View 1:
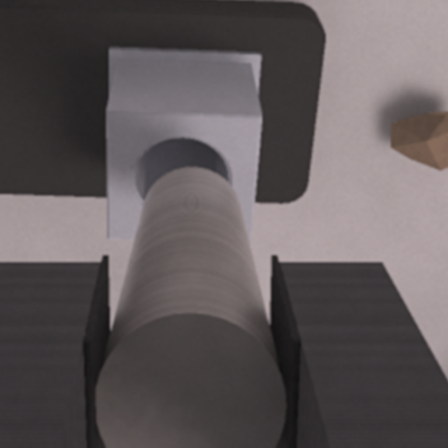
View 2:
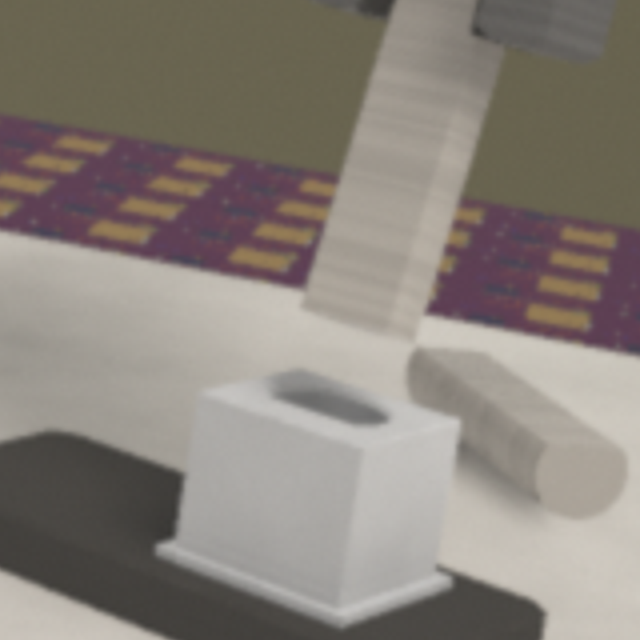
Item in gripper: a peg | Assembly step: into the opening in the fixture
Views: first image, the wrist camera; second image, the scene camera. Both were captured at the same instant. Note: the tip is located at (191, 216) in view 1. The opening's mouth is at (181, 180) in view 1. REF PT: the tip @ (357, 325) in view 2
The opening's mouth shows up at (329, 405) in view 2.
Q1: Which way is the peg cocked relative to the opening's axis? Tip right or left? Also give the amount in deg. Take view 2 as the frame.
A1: left, 8°
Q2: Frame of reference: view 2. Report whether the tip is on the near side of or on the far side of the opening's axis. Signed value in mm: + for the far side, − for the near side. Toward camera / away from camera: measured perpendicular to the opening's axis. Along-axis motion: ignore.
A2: 0.0
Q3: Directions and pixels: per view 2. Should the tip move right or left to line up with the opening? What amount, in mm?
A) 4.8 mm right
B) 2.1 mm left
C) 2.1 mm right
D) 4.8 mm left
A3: B
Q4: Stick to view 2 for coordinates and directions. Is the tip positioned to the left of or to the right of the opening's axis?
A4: right
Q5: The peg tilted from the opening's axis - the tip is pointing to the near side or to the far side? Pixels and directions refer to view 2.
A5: near side
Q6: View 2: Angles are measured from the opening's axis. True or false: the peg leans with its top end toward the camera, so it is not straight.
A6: False
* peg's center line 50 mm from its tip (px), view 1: (190, 343)
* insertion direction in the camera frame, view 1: [0.01, -0.40, 0.92]
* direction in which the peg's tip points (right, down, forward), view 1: [0.02, -0.08, 1.00]
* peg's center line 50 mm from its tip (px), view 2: (450, 21)
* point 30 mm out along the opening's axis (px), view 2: (359, 219)
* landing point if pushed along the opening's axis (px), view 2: (343, 407)
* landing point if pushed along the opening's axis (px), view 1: (191, 176)
